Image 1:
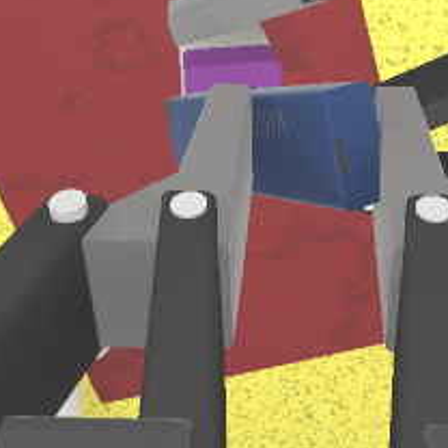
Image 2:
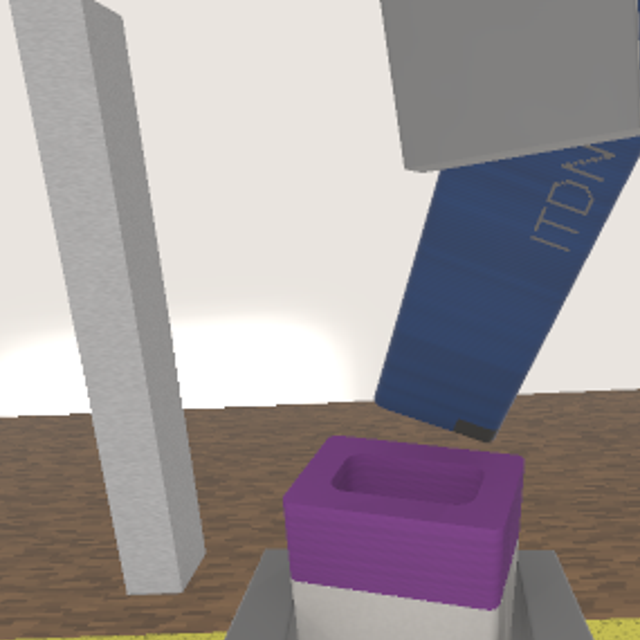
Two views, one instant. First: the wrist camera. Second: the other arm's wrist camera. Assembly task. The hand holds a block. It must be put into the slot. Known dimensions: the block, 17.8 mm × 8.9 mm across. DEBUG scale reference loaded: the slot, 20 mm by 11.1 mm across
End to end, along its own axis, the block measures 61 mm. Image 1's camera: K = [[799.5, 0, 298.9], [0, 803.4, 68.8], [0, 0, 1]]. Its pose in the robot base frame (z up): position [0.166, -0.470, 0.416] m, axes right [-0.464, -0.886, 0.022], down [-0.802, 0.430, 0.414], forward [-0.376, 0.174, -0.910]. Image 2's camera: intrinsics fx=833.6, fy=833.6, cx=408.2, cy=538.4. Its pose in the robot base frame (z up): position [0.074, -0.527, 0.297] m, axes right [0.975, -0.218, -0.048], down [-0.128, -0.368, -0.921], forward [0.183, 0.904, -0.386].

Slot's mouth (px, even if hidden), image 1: [236, 127]
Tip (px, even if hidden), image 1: [190, 136]
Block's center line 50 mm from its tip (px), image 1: [318, 143]
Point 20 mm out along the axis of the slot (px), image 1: [247, 168]
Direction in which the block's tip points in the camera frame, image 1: [-0.51, 0.05, 0.86]
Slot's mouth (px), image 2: [408, 477]
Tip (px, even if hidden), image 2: [438, 403]
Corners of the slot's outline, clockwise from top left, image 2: [350, 451], [487, 467], [472, 507], [325, 488]
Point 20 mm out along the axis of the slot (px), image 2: [406, 335]
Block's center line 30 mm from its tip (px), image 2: [506, 233]
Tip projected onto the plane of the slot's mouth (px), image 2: [438, 446]
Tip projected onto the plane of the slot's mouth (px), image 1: [188, 124]
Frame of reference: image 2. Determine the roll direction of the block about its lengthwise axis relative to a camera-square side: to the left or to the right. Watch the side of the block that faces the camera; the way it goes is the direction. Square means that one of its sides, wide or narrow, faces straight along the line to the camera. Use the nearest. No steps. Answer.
Right
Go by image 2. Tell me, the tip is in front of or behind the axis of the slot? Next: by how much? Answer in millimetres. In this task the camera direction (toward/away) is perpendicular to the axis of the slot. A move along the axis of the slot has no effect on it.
Behind, 9 mm
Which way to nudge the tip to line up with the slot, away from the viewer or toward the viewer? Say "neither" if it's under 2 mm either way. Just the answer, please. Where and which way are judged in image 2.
Toward
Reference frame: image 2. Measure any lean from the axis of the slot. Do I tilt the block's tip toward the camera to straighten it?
Yes.
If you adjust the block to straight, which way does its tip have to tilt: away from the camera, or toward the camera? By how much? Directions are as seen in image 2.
Toward the camera, 26 degrees
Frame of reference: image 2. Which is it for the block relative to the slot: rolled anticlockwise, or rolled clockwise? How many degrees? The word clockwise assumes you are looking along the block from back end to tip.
Anticlockwise, 4°
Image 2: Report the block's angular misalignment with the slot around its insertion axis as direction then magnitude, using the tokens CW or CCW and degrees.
CCW 4
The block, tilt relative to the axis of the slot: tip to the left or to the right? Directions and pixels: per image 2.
Left
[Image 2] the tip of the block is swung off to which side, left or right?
left
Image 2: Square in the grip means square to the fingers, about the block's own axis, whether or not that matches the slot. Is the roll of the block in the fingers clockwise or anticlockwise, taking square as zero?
Anticlockwise
